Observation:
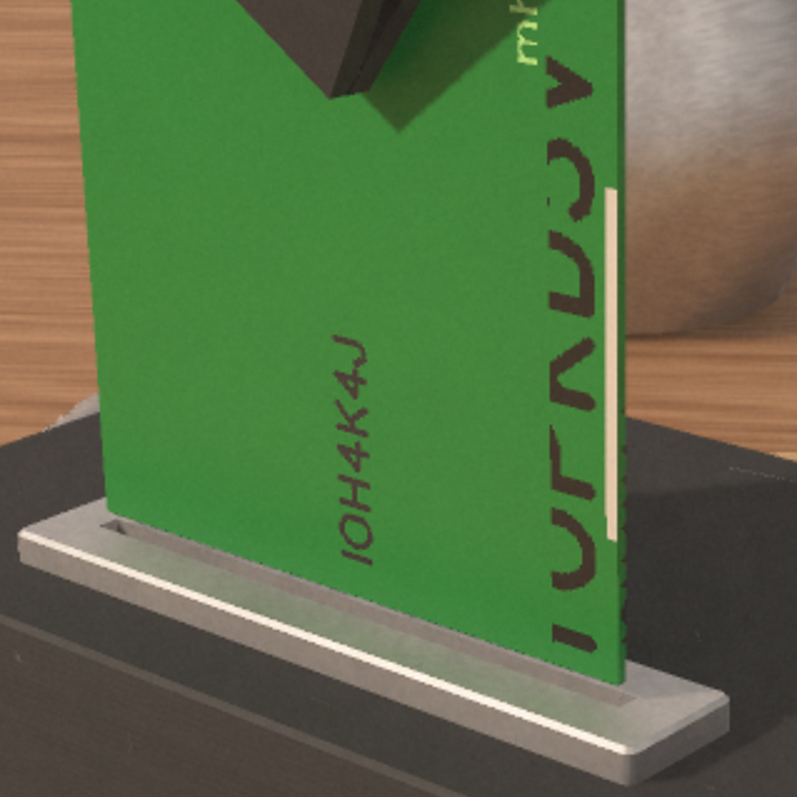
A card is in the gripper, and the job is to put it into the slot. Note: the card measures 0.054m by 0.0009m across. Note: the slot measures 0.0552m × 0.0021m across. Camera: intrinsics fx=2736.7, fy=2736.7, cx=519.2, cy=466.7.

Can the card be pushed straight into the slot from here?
Yes. It's lined up and straight, so slide it straight in.

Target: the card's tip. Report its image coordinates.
[346, 591]

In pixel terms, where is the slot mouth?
[347, 605]

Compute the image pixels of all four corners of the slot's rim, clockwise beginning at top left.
[101, 526], [119, 519], [633, 696], [615, 706]

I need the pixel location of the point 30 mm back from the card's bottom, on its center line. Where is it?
[331, 212]

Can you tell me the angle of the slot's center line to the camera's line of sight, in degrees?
66.7 degrees

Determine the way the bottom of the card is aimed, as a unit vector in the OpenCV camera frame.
[0.01, 0.94, 0.35]

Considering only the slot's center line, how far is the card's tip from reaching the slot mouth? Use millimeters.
1.1 mm

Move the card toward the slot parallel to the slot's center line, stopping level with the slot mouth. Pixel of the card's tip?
[346, 605]

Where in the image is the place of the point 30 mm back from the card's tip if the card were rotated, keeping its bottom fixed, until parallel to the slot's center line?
[331, 212]
